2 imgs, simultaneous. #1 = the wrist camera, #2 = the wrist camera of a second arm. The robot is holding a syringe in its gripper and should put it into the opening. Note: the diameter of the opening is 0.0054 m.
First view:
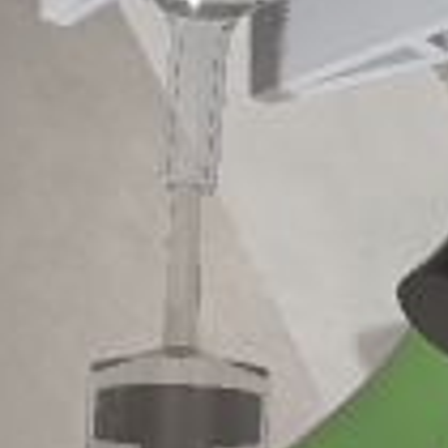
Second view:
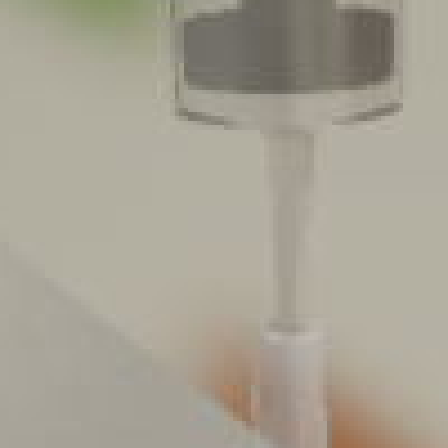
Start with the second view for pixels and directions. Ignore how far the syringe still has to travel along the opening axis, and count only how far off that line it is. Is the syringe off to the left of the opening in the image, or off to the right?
It's off to the right.
